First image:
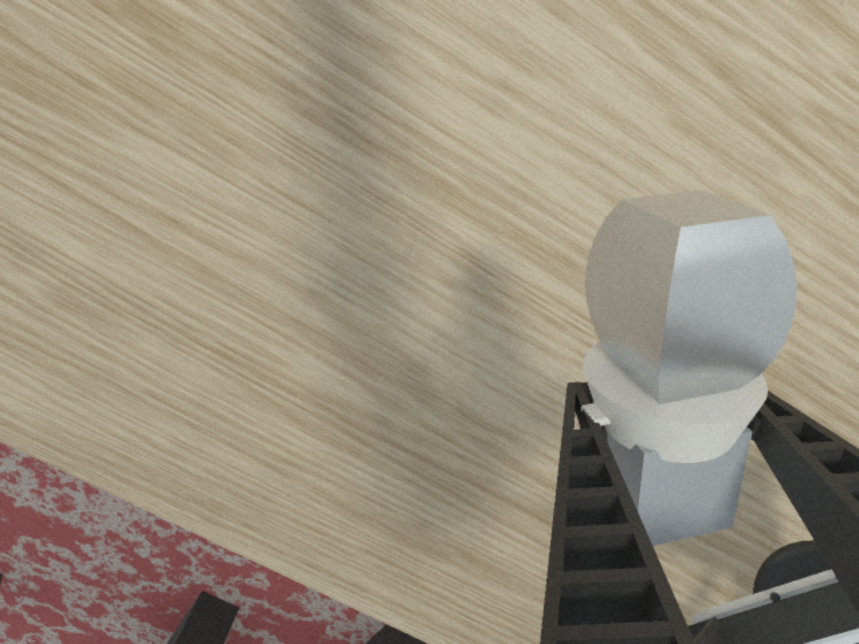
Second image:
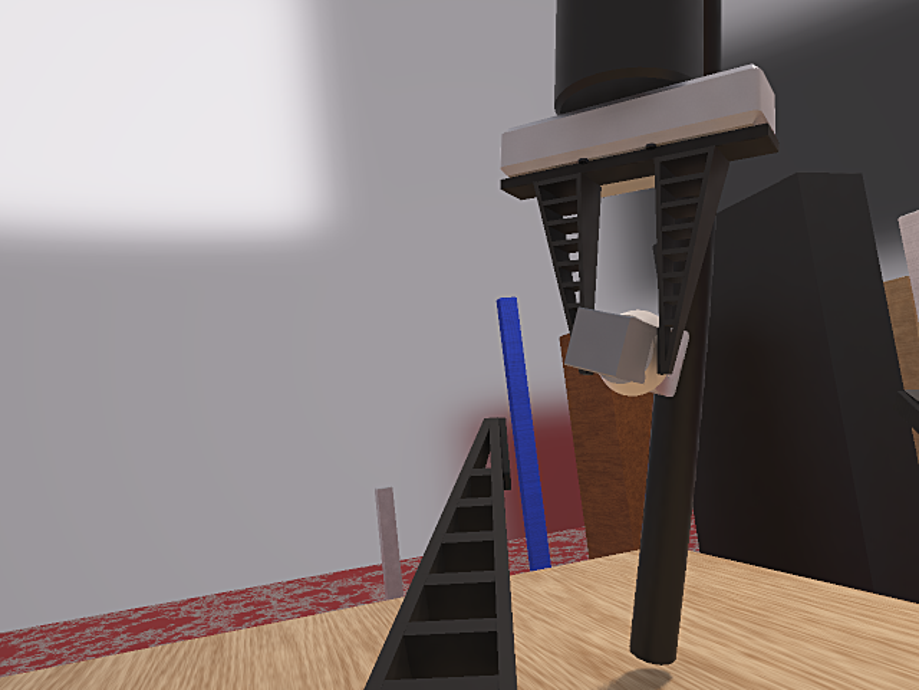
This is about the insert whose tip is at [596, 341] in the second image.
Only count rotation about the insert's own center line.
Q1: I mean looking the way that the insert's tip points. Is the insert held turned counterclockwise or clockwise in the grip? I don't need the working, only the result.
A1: counterclockwise
